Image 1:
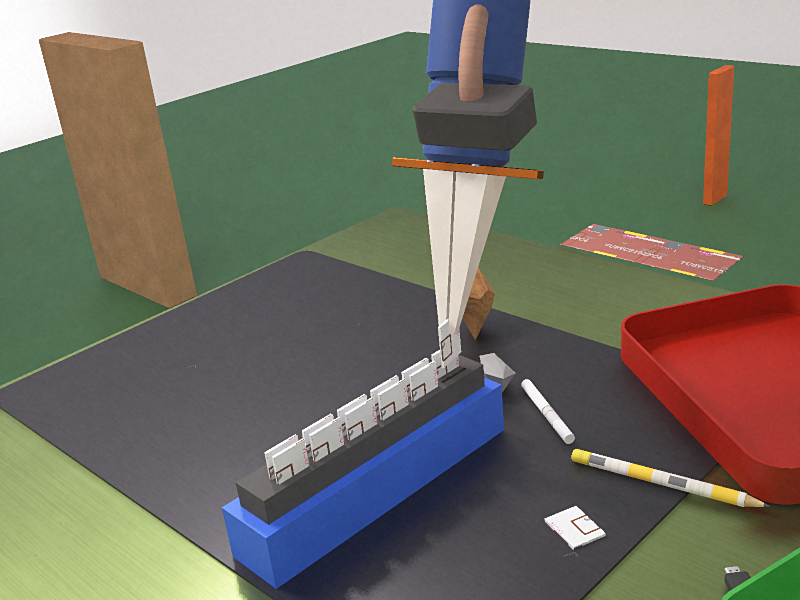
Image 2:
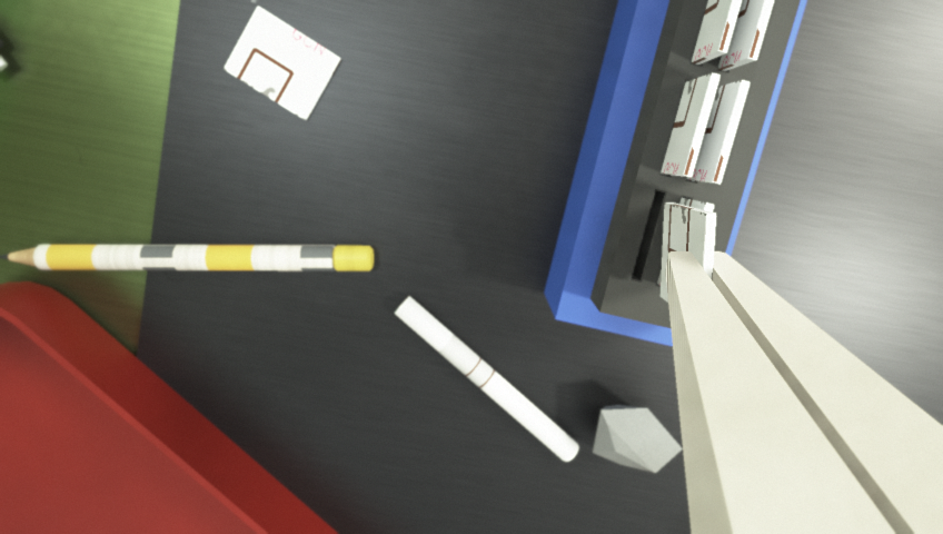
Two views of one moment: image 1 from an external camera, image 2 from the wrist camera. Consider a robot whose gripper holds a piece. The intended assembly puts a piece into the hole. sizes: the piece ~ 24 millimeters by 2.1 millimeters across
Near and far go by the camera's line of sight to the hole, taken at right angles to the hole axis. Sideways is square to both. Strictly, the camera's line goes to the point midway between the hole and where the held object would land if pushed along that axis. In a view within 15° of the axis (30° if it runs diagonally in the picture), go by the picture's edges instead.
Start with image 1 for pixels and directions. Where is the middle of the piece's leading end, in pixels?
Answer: (451, 359)
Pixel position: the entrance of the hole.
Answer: (453, 374)
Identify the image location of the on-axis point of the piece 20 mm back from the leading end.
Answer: (449, 334)
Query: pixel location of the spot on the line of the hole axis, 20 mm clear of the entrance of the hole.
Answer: (451, 350)
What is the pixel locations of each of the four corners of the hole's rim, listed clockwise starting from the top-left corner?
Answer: (440, 381), (464, 367), (466, 368), (443, 382)
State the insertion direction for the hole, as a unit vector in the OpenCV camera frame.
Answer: [0.09, 0.89, 0.45]
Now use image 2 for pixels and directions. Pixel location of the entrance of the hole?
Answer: (648, 236)
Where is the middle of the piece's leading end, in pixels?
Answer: (666, 249)
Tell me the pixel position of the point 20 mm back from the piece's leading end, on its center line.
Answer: (690, 262)
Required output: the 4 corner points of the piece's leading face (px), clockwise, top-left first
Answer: (664, 202), (672, 202), (668, 296), (659, 296)
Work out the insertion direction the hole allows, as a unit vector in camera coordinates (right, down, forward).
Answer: [0.02, -0.16, 0.99]
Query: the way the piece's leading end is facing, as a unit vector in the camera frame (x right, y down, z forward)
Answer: [0.01, -0.16, 0.99]
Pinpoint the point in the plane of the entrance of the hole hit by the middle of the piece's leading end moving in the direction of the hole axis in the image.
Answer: (655, 244)
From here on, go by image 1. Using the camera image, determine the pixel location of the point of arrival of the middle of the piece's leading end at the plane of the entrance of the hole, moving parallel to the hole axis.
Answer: (452, 372)
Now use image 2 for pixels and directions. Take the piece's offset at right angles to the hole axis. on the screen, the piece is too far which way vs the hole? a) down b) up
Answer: a
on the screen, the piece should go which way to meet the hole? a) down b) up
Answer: b
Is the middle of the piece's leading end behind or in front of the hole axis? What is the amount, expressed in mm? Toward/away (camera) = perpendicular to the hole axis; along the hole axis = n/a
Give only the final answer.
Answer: 2.8 mm behind
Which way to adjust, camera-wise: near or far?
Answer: Near.
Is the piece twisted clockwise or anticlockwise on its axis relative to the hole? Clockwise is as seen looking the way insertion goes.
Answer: Anticlockwise
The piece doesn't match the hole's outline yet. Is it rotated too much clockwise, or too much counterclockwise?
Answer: It's rotated too much counterclockwise.
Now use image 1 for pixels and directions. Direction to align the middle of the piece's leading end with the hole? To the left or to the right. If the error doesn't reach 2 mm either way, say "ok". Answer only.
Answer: ok
